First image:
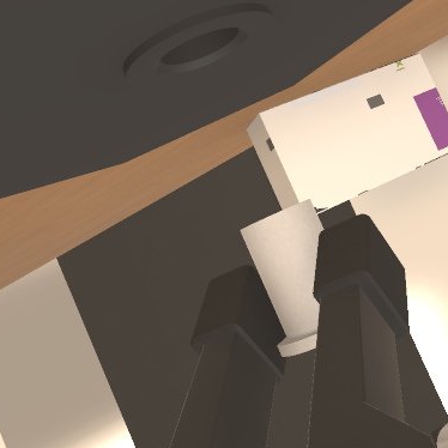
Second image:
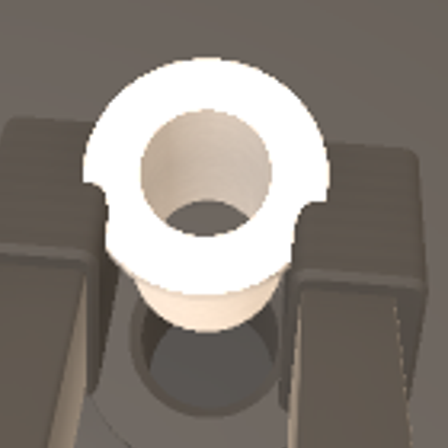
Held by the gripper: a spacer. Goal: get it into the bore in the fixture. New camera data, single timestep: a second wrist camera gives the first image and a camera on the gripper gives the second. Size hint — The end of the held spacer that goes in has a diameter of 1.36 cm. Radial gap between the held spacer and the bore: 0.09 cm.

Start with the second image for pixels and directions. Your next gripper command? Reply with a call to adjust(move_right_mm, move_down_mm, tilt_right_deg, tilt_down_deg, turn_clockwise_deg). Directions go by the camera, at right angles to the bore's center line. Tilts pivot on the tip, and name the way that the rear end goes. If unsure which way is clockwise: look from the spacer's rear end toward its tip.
adjust(0.0, -0.2, 0, 0, 0)

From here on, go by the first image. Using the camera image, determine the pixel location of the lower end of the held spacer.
(275, 214)

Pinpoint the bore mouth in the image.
(202, 51)

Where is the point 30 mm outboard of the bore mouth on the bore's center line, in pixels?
(270, 202)

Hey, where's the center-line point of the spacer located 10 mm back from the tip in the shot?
(298, 266)

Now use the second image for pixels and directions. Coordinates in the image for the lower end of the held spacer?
(207, 254)

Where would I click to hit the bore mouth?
(210, 333)

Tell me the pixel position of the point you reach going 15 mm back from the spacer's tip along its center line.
(206, 202)

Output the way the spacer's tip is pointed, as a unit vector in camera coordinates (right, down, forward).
[-0.03, 0.48, 0.88]

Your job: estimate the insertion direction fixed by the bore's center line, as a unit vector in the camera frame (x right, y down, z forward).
[-0.02, 0.48, 0.88]

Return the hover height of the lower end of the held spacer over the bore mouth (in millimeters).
32.4

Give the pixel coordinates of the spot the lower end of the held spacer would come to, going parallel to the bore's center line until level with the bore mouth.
(209, 335)

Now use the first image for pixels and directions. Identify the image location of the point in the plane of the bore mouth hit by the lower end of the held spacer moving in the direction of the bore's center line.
(202, 51)

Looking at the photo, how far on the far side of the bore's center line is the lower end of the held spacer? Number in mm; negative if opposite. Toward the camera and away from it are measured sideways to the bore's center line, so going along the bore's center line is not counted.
-0.2

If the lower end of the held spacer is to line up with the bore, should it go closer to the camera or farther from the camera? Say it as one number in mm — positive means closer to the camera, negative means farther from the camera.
-0.2
